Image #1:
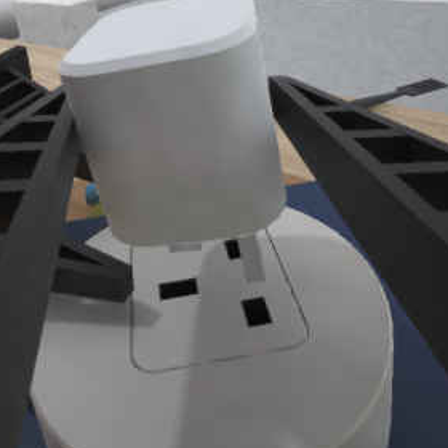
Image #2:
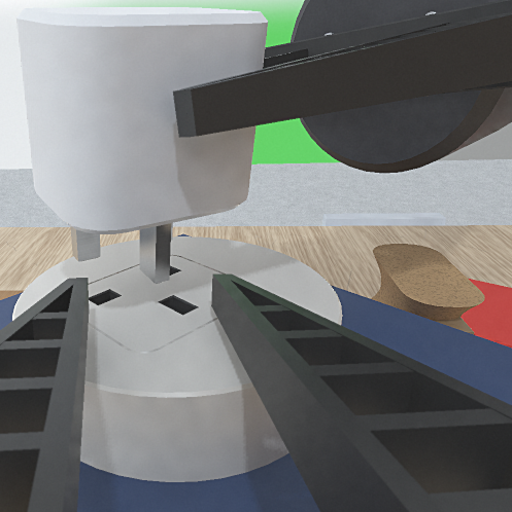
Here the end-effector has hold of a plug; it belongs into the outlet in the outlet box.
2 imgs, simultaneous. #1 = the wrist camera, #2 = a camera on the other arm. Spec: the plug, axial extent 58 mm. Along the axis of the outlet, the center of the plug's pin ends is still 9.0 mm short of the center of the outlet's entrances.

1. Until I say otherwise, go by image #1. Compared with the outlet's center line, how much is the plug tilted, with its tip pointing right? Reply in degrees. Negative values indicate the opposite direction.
+5.4

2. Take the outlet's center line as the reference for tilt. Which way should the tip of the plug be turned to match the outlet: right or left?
Left

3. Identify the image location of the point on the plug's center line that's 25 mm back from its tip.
(195, 157)

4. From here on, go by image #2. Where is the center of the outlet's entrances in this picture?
(158, 295)

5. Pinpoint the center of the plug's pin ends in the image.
(140, 263)

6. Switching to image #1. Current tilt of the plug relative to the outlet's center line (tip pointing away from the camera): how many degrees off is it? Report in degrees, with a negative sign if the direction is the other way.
+0.2

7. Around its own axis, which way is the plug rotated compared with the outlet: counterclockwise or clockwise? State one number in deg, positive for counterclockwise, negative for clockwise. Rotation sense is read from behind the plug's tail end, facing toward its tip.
-12.0

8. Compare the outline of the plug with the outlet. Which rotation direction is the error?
Clockwise

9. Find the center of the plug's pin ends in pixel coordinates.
(216, 244)

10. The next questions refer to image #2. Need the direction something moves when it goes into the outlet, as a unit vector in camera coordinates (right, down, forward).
[0.05, 0.90, 0.43]

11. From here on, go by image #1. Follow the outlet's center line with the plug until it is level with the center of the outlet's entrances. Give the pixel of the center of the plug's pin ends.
(219, 273)

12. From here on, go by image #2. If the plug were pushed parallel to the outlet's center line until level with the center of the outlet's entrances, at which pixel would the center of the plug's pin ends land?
(142, 294)

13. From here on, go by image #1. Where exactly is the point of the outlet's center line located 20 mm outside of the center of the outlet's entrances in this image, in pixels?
(198, 216)

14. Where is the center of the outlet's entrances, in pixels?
(207, 283)

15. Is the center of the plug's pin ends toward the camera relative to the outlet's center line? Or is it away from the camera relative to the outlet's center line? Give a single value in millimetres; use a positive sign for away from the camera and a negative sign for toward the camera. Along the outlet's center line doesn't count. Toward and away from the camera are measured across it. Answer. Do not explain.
+3.1

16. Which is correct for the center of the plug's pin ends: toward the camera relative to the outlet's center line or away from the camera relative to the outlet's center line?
away

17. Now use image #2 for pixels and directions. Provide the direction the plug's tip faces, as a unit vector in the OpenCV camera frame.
[-0.01, 0.87, 0.50]

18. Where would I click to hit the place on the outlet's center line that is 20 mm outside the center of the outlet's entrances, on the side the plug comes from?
(155, 223)

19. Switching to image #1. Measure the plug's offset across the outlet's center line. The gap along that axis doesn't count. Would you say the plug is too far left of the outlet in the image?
No

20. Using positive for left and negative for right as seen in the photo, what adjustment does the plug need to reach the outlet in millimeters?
+3.3 mm
